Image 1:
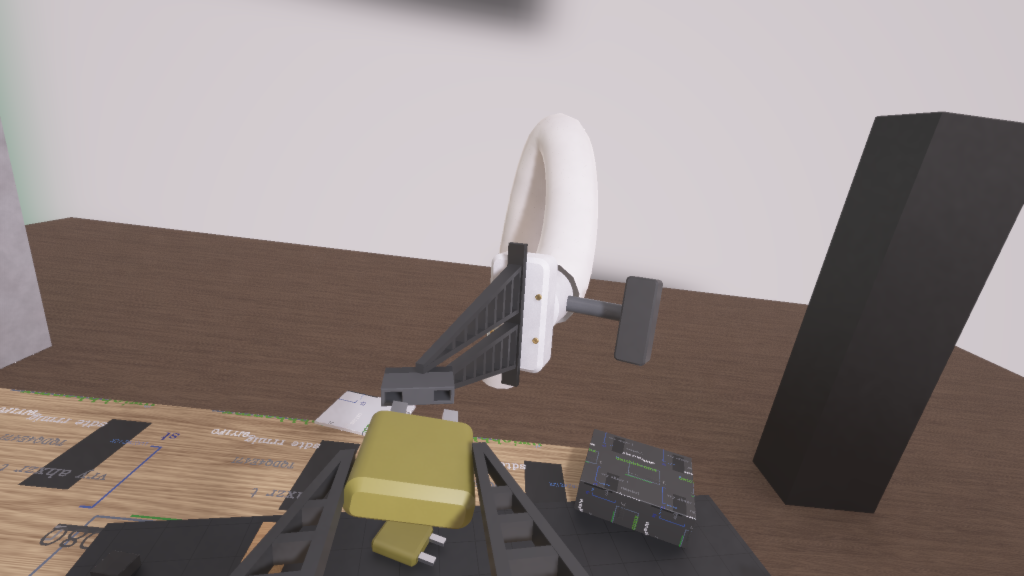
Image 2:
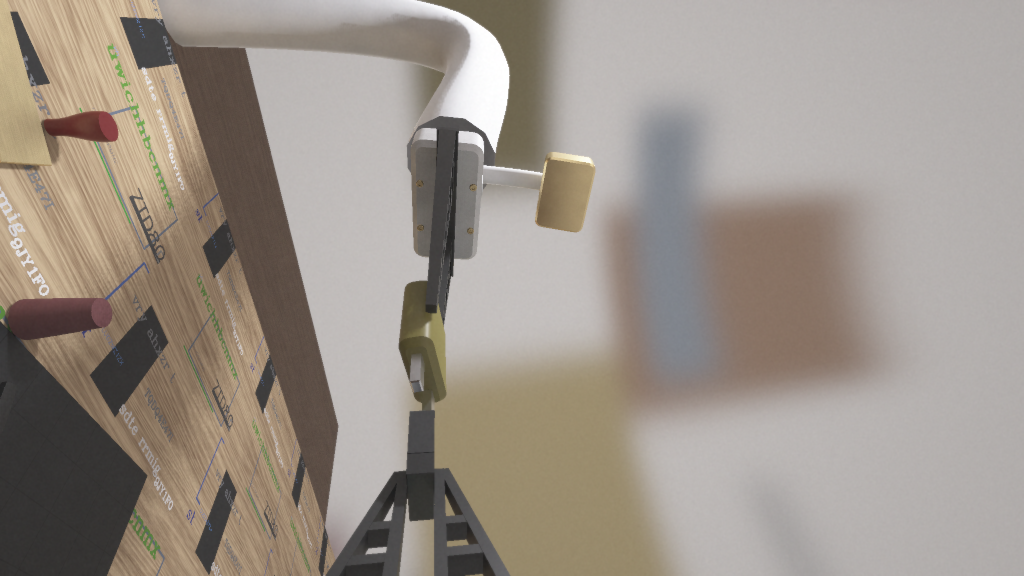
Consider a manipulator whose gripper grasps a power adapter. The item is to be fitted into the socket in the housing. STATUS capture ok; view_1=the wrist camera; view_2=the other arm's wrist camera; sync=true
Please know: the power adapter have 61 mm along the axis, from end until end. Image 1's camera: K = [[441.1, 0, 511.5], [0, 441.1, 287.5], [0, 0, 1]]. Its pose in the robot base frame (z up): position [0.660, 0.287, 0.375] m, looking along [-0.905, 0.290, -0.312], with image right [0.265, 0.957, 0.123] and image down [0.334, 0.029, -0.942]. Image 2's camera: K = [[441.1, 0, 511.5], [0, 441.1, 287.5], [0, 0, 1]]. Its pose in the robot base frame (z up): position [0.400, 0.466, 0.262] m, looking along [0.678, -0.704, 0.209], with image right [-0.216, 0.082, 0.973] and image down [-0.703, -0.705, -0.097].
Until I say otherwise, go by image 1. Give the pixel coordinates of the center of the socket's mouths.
(418, 396)
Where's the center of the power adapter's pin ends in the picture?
(425, 409)
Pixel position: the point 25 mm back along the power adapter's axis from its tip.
(420, 442)
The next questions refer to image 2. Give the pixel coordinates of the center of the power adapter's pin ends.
(422, 405)
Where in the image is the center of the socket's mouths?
(422, 436)
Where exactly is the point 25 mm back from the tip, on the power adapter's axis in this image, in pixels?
(424, 360)
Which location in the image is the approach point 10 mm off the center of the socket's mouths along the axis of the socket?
(423, 413)
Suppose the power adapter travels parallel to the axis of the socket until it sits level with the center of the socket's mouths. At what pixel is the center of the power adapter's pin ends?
(421, 431)
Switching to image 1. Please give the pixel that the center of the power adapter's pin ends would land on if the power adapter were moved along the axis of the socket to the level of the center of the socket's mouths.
(425, 397)
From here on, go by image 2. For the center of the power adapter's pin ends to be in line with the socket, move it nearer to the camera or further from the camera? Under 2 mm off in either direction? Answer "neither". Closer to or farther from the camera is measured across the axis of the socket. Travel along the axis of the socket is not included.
Further
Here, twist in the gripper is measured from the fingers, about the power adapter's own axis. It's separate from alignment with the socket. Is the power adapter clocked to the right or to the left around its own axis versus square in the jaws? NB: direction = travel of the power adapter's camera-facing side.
Left
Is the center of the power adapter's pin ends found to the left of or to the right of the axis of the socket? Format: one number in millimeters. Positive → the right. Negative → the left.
0
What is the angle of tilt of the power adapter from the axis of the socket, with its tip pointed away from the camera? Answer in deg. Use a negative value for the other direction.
-4
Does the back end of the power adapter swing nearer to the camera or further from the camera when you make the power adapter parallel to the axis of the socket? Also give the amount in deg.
4° nearer
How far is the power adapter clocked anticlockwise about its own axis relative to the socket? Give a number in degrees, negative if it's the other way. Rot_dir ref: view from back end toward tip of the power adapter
-11
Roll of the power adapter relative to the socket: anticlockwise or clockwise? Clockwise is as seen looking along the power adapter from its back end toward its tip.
Clockwise
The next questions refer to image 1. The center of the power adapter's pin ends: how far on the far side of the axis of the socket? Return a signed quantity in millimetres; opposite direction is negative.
0
